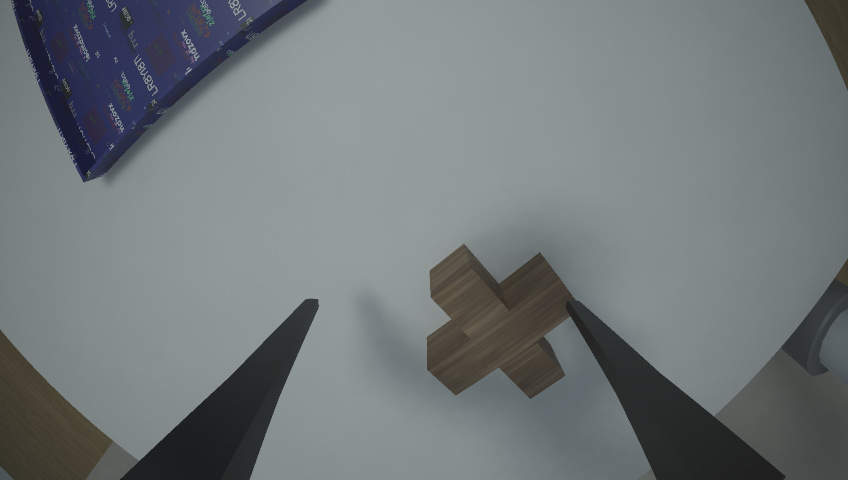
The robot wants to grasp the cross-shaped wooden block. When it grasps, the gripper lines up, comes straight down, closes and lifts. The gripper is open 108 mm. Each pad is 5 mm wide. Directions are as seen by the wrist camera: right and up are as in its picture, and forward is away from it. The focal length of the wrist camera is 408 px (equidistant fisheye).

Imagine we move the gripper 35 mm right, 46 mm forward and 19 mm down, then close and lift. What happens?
It's held firmly, and lifts cleanly.
